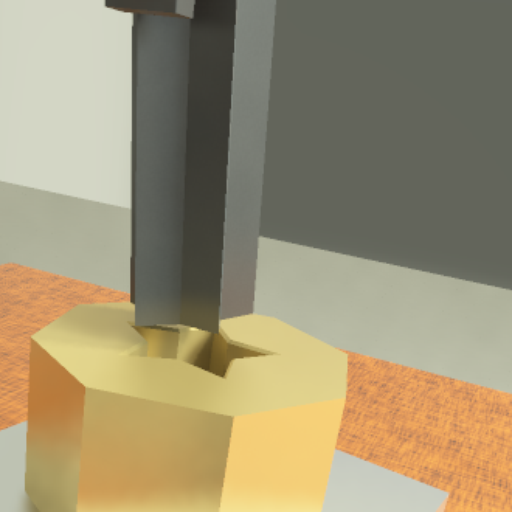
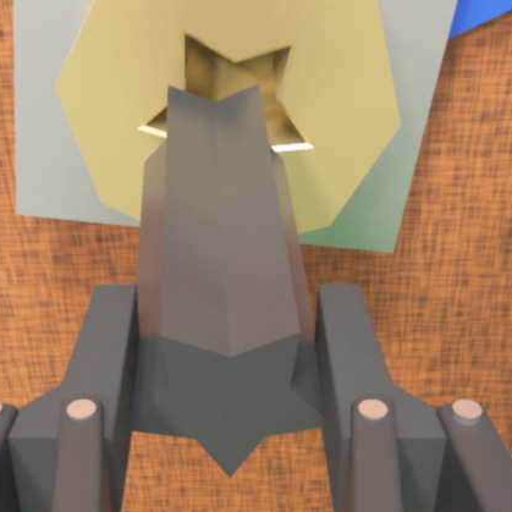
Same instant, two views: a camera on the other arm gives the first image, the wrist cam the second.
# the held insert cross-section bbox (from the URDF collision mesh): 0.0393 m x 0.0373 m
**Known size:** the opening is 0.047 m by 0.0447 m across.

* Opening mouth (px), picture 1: (193,344)
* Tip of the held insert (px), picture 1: (187,313)
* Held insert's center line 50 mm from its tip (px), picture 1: (193,142)
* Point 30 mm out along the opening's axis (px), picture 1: (206,246)
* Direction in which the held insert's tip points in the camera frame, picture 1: [-0.05, 0.93, 0.37]
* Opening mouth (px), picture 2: (229,110)
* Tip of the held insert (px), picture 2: (214,140)
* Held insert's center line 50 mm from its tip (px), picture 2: (220,241)
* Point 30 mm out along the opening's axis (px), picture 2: (229,155)
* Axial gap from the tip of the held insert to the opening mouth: 7.5 mm
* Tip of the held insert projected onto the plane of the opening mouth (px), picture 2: (214,129)
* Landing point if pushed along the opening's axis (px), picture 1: (184,336)
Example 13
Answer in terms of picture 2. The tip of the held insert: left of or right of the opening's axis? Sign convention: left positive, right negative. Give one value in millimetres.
4.1
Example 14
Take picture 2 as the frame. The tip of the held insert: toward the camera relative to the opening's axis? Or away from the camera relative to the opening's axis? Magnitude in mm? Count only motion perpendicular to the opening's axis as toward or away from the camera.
Away, 5.7 mm
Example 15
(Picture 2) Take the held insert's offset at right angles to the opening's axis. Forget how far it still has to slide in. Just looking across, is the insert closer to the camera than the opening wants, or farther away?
farther away
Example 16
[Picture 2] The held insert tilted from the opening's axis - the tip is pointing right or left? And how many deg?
Left, 2°
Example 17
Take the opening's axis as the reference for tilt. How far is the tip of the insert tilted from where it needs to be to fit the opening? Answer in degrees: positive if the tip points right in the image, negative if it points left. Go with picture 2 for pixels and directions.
-2°
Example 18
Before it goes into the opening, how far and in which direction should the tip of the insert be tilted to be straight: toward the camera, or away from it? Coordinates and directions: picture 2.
4° away from the camera
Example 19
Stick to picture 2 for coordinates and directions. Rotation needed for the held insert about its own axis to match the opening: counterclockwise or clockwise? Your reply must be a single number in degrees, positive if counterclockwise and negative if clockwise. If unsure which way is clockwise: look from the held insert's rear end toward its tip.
-7
